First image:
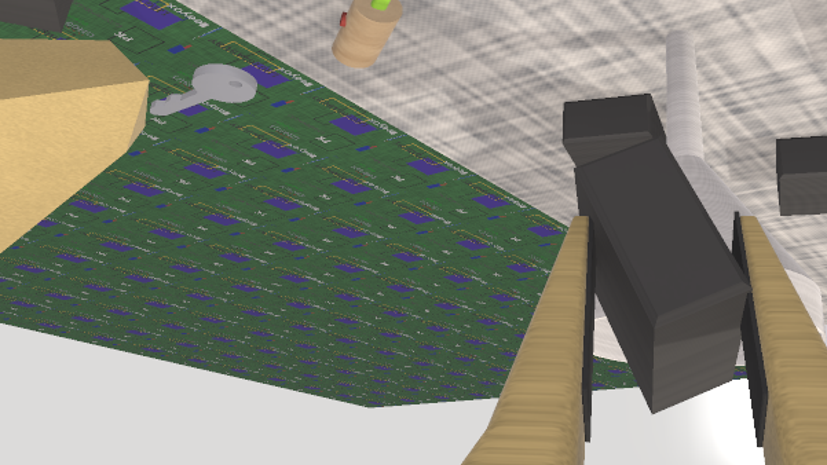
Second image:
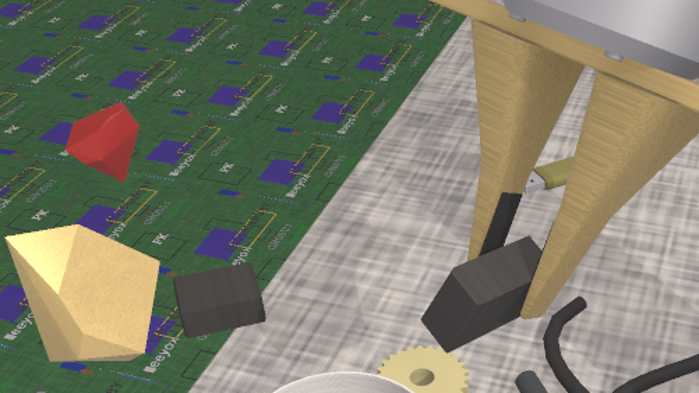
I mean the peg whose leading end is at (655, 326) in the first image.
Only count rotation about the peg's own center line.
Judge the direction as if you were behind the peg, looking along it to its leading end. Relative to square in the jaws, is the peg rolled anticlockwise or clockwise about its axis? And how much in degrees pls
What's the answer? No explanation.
Anticlockwise, 24.0°

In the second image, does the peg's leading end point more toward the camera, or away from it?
Toward

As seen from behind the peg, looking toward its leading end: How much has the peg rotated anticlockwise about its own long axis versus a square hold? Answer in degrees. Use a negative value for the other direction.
24.0
